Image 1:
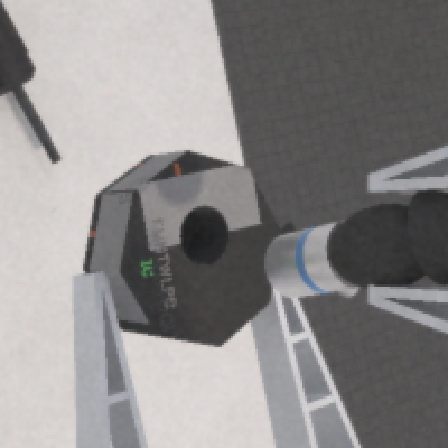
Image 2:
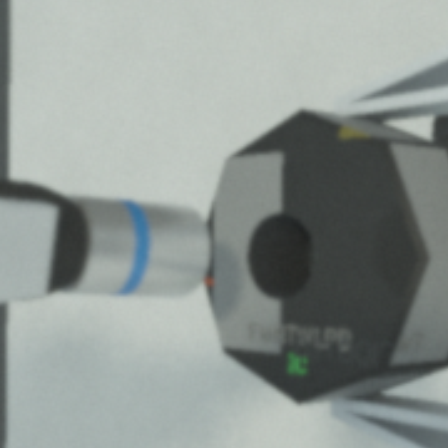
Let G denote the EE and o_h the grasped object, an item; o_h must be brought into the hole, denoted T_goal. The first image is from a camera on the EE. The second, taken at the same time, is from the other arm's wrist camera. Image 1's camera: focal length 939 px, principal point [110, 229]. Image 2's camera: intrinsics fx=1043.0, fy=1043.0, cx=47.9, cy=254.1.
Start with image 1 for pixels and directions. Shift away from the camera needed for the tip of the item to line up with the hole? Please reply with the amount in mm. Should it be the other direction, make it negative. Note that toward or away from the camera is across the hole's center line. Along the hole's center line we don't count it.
-1.8
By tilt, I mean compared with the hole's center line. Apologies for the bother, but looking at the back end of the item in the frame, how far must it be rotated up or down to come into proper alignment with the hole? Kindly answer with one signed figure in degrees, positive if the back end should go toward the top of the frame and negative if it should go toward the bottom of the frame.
-10°
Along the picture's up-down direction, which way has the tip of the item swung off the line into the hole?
Downward
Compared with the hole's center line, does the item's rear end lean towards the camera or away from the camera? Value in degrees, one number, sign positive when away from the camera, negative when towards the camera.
0
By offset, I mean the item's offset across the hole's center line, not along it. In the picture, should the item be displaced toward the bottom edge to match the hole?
No
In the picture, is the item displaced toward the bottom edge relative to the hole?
Yes
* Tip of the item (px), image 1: [288, 266]
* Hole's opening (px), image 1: [205, 235]
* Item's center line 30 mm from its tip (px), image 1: [416, 240]
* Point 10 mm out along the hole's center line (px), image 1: [235, 236]
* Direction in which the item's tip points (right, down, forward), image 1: [-0.50, 0.17, 0.85]
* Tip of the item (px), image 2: [184, 251]
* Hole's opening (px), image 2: [279, 256]
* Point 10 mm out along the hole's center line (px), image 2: [228, 255]
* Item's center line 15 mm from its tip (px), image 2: [76, 244]
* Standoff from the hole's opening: 23.6 mm
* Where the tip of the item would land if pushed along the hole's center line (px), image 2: [311, 253]
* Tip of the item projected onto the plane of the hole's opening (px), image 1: [211, 263]
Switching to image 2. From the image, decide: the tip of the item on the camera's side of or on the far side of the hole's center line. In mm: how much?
Camera's side, 5.8 mm
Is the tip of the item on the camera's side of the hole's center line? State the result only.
Yes
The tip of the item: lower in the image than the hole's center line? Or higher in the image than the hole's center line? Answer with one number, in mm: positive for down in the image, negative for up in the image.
-0.5
